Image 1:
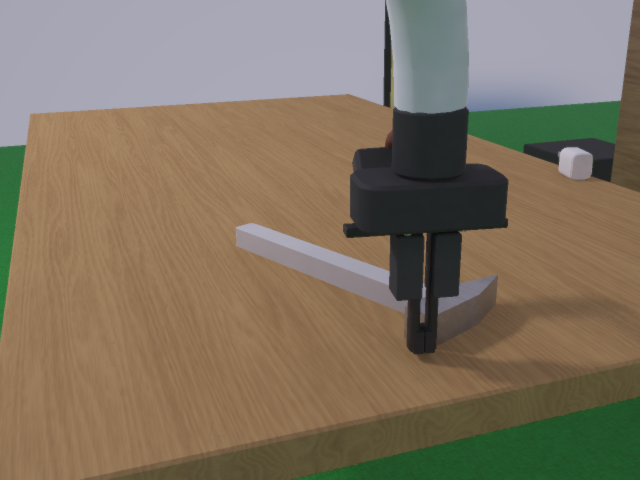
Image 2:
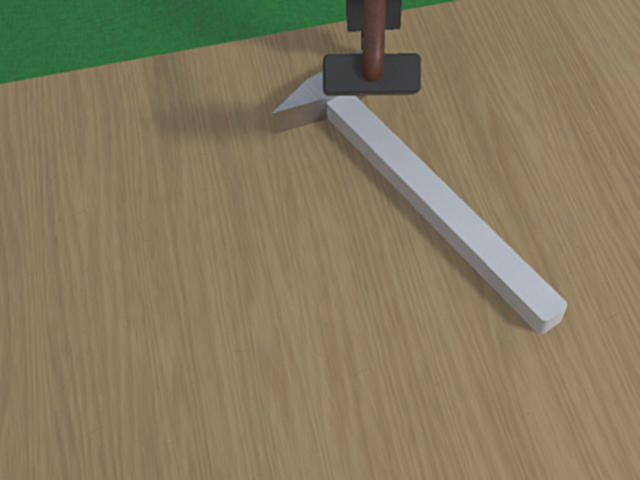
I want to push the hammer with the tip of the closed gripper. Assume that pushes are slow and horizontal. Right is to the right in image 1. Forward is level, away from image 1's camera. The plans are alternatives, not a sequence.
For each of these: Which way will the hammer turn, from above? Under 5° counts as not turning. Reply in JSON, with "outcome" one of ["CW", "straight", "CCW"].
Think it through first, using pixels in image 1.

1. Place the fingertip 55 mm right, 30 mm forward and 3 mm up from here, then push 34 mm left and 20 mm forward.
Center of mass: (431, 303)
Path: (494, 323) to (440, 311)
Looking along the push, its line passes 2 mm left of the center of mass.
That leaves almost no lever to turn it.
Answer: {"outcome": "straight"}

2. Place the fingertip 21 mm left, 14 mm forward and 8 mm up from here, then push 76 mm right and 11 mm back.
Center of mass: (431, 303)
Path: (387, 327) to (504, 334)
Looking along the push, its line passes 47 mm right of the center of mass.
Pushing on the right turns it counterclockwise.
Answer: {"outcome": "CCW"}

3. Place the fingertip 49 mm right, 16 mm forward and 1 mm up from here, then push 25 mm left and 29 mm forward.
Center of mass: (431, 303)
Path: (491, 336) to (447, 317)
The line of the push goes through the center of mass.
That leaves almost no lever to turn it.
Answer: {"outcome": "straight"}
